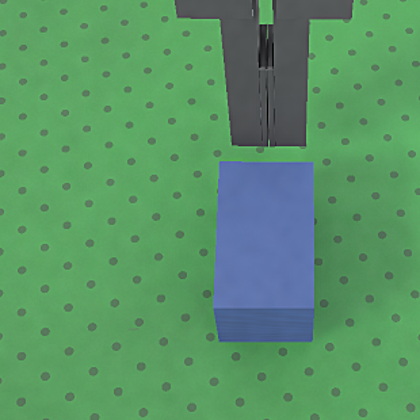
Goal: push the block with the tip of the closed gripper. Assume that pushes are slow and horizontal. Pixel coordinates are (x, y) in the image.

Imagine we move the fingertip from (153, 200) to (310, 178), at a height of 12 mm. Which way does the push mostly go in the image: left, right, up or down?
right

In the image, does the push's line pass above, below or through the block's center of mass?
Above it

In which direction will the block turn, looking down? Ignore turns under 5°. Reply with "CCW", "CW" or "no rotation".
CW
